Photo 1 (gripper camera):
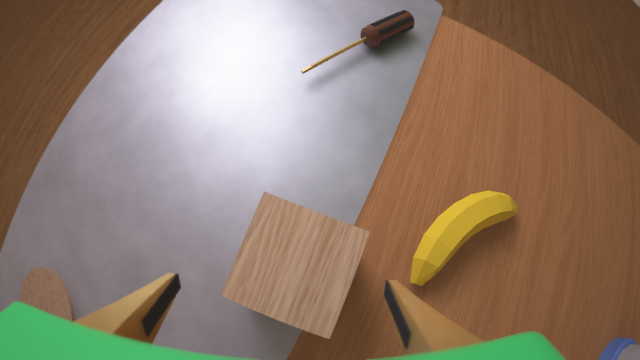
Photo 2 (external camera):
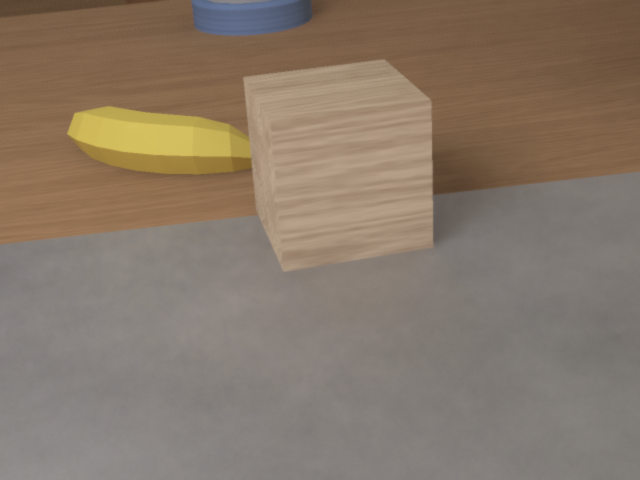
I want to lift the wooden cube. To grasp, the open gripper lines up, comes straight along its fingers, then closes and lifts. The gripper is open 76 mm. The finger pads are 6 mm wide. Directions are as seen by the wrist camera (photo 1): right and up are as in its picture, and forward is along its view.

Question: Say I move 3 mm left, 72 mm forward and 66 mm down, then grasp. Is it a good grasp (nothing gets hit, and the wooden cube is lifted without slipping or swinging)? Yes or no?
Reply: No

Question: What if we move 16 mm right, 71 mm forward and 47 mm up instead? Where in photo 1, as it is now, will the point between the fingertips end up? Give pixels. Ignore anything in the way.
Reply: (323, 165)

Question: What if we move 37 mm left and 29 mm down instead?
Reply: (193, 345)

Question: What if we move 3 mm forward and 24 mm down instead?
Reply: (282, 340)

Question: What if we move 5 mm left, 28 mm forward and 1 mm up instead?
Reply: (276, 263)

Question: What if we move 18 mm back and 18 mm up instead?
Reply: (269, 250)

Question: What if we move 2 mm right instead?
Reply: (284, 288)

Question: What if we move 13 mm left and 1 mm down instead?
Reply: (244, 289)
